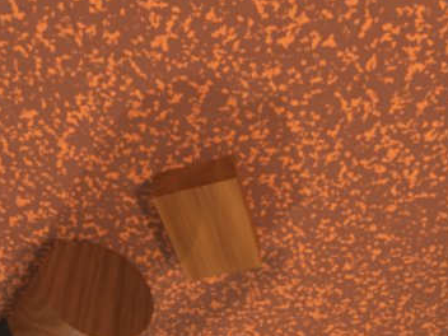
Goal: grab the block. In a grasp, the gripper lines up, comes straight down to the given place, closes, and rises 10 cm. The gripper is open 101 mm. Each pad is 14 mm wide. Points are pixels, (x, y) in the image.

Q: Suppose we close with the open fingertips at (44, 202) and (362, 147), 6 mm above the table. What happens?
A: It's held firmly, and lifts cleanly.
